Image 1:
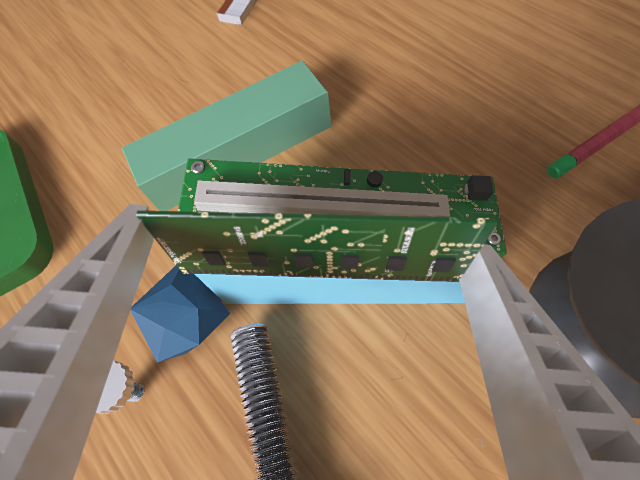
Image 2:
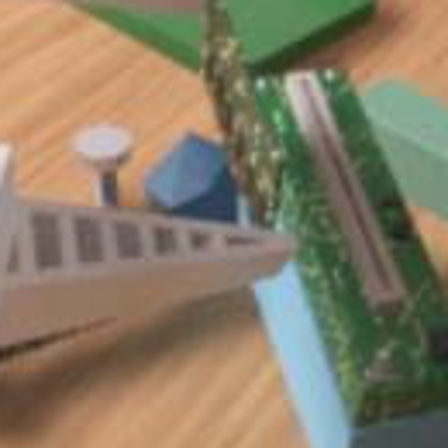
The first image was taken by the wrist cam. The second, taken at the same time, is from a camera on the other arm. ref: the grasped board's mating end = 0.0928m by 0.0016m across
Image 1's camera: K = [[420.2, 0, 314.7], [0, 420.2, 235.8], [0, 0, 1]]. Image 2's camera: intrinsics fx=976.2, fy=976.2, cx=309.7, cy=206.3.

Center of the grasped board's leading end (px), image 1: (317, 275)
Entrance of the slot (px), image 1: (324, 198)
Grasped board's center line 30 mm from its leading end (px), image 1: (313, 232)
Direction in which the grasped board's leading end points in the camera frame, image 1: [0.05, 0.48, 0.88]
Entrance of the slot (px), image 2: (342, 175)
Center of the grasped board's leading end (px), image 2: (232, 162)
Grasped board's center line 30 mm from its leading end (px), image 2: (239, 82)
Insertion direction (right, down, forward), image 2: [-0.10, 0.65, 0.76]
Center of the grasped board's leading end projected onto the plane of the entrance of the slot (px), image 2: (230, 185)
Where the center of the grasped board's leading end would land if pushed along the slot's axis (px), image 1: (315, 286)
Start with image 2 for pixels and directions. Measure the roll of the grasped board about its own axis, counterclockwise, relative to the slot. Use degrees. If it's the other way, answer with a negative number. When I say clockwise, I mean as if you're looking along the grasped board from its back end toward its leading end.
-1.5
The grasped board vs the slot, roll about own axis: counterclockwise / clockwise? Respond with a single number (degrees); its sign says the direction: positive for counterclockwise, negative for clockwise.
-1.5
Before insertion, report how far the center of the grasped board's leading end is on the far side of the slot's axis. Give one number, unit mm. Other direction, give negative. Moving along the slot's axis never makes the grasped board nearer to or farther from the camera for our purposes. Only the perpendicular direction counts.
-10.8
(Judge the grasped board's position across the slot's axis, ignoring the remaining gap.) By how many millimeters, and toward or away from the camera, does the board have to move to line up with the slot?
10.8 mm away from the camera.
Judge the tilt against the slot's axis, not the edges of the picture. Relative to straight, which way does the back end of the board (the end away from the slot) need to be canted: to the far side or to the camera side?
Camera side
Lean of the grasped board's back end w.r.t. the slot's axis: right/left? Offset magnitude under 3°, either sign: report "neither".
neither
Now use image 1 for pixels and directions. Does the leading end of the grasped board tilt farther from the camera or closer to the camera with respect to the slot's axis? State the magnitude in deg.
Closer, 2.2°
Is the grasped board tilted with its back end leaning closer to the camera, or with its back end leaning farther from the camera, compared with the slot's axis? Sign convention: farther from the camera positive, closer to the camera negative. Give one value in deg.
2.2
